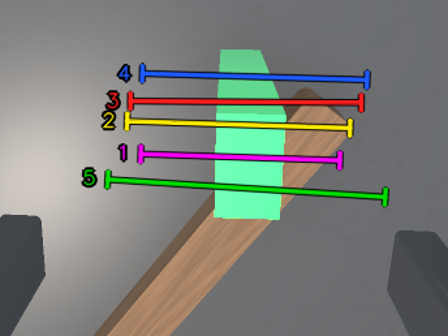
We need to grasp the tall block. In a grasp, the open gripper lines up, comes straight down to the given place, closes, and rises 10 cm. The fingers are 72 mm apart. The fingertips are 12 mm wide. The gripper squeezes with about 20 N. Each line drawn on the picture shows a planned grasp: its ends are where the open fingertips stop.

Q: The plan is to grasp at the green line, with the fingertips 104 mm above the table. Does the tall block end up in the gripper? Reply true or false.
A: false
